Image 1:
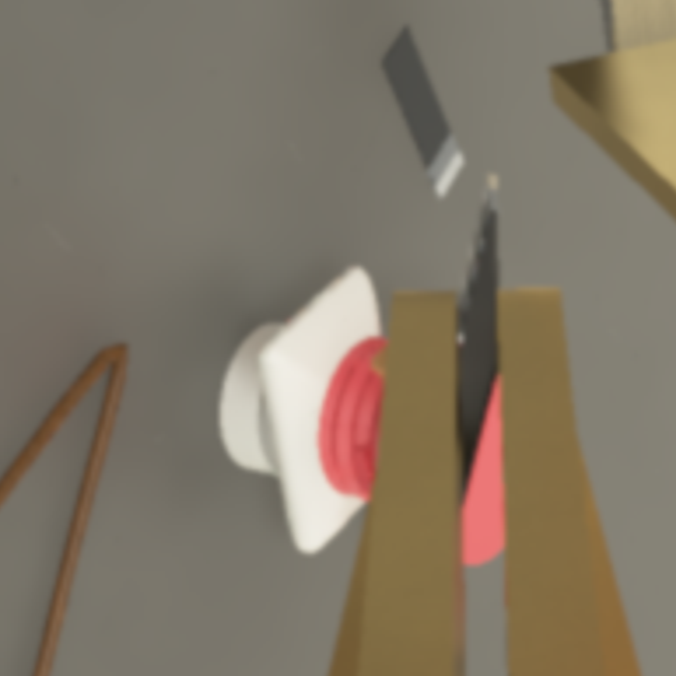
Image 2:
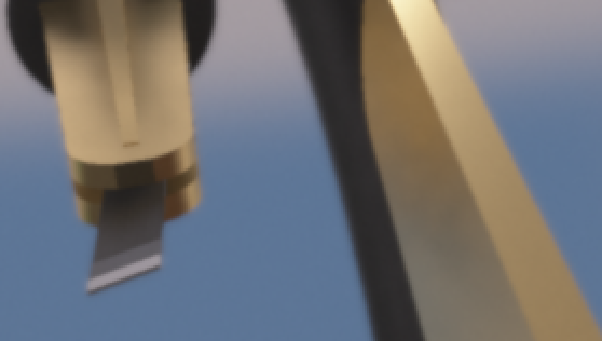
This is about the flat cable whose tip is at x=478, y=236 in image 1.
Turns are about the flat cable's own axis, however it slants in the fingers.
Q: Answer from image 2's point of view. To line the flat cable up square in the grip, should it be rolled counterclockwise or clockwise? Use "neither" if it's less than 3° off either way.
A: clockwise
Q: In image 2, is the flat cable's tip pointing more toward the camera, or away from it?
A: toward
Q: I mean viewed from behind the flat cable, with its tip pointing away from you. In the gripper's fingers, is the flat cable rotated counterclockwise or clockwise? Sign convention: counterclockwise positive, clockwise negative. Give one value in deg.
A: -14
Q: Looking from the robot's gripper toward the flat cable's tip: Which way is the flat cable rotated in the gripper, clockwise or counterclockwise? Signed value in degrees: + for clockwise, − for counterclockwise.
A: 14
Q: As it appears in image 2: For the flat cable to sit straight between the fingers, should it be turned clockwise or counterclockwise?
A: clockwise
